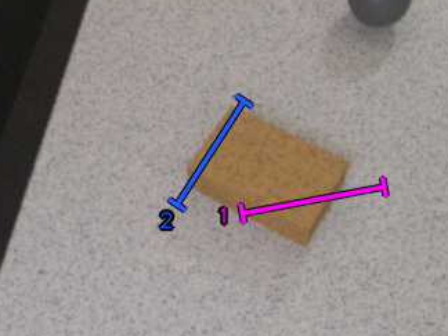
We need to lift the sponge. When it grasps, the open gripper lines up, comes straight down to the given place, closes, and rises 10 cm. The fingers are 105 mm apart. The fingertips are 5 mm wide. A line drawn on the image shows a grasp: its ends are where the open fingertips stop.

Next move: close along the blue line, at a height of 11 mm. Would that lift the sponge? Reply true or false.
true
